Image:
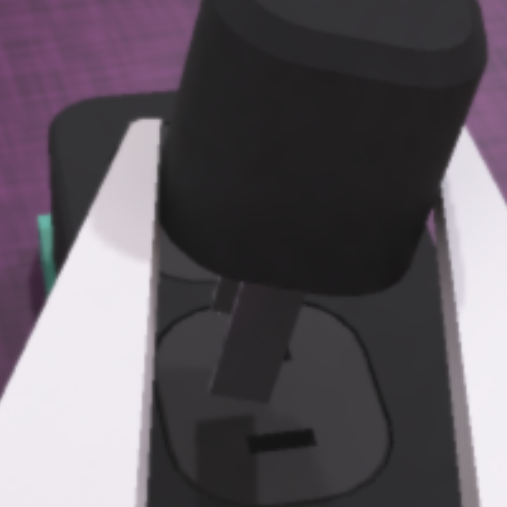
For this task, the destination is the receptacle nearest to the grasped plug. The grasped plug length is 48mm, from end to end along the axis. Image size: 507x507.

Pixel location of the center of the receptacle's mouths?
(269, 397)
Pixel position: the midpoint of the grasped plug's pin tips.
(238, 353)
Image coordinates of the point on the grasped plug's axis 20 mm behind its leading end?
(283, 212)
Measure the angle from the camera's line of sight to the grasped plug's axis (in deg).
48
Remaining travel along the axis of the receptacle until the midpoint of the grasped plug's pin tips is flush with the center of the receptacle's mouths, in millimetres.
7.7 mm
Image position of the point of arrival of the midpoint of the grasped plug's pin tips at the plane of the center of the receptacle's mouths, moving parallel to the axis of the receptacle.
(235, 403)
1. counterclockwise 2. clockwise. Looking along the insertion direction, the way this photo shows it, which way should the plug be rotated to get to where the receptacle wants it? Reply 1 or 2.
1
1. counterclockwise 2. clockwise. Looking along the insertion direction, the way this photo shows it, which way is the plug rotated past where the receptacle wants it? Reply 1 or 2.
2
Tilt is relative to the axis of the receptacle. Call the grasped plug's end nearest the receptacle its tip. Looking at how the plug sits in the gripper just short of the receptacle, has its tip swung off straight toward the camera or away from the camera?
Its tip has swung 3° toward the camera.
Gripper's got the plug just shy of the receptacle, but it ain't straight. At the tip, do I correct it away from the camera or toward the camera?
Away
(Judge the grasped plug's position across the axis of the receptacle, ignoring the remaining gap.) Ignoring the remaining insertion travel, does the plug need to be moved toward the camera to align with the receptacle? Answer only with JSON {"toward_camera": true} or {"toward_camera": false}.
{"toward_camera": false}
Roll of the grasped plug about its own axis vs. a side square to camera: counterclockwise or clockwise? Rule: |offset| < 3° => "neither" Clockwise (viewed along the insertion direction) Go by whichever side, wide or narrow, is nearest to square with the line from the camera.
counterclockwise
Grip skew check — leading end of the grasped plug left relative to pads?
yes
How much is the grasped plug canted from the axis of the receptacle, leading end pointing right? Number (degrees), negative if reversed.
-11
